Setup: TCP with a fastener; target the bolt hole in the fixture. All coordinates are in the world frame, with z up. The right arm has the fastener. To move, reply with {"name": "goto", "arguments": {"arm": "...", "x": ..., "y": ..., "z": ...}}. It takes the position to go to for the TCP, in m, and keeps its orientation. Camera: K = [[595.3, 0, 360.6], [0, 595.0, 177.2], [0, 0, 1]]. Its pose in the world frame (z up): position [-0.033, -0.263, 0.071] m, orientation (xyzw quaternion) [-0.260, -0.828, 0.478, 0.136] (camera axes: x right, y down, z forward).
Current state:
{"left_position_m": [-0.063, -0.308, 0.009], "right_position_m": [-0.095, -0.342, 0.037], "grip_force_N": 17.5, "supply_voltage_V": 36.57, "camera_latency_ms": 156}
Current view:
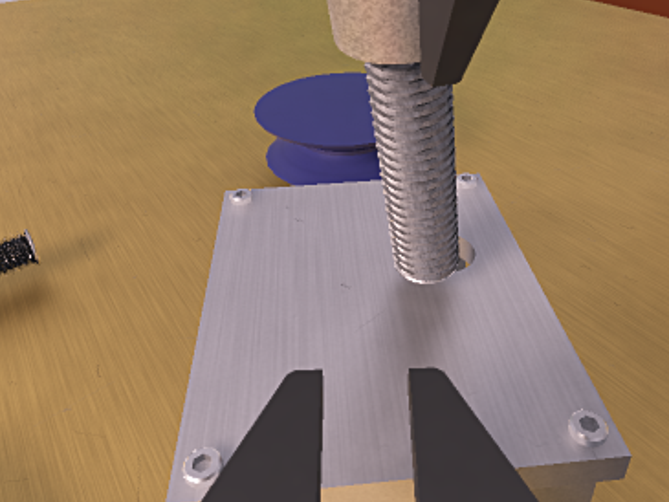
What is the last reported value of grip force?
17.5 N
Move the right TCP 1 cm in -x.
{"name": "goto", "arguments": {"arm": "right", "x": -0.105, "y": -0.342, "z": 0.037}}
